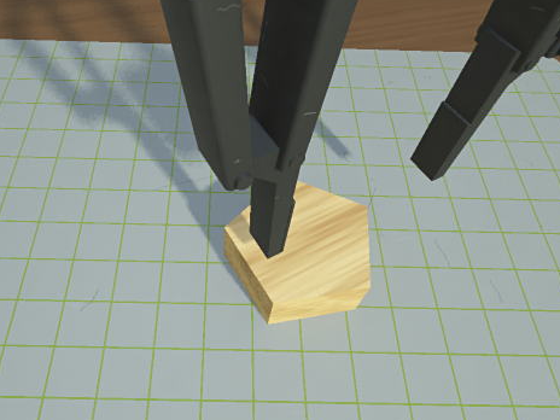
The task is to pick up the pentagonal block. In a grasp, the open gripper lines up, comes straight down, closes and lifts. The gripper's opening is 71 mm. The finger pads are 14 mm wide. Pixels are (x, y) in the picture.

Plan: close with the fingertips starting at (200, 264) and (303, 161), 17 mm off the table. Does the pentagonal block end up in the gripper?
Yes
